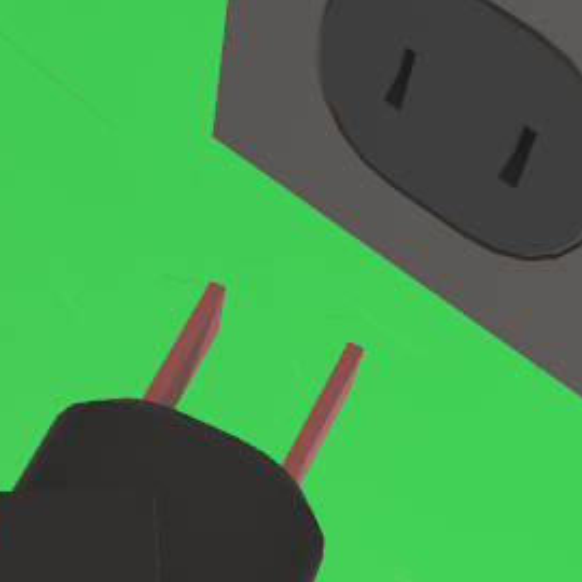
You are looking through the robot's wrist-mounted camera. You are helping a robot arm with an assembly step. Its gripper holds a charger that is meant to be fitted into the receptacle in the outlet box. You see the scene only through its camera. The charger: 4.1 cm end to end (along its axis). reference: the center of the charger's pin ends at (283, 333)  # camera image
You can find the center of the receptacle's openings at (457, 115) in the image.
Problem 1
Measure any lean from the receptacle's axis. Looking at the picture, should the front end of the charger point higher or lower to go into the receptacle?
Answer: lower
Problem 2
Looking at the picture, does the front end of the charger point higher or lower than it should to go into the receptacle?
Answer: higher
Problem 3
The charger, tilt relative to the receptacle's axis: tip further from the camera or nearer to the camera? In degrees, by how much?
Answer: further, 5°
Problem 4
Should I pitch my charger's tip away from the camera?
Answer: No.
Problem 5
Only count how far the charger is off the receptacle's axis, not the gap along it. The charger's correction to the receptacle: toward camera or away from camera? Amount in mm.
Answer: Toward camera, 5.1 mm.
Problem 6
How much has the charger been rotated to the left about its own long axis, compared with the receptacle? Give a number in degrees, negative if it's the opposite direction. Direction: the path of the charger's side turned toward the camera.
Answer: -1
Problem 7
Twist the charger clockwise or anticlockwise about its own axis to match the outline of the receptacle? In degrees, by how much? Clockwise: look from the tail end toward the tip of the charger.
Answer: anticlockwise, 1°
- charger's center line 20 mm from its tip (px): (180, 517)
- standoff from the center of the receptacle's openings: 23.5 mm
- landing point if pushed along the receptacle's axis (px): (450, 168)
